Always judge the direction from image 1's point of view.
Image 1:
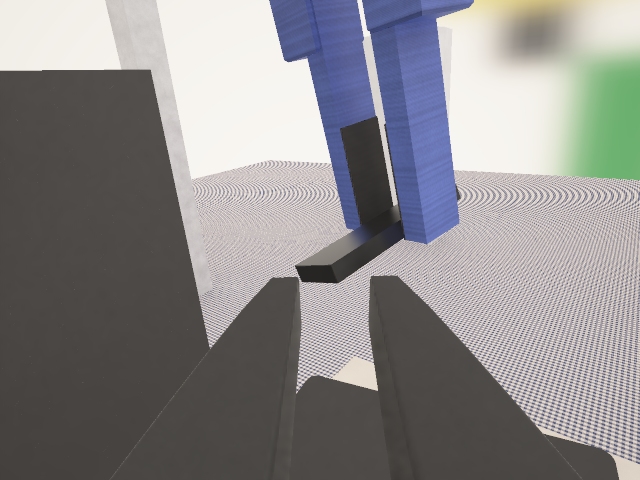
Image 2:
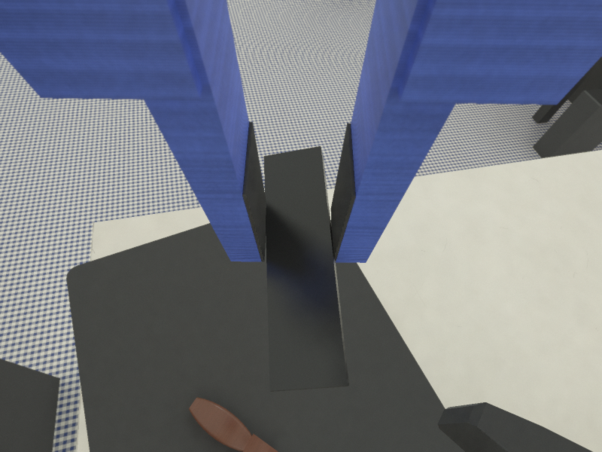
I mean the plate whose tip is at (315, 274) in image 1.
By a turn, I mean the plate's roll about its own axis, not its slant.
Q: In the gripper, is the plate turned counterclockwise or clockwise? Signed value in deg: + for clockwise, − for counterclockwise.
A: -12
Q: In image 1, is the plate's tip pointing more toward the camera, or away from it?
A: Toward
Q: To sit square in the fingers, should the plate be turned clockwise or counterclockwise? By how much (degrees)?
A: Clockwise, 12°
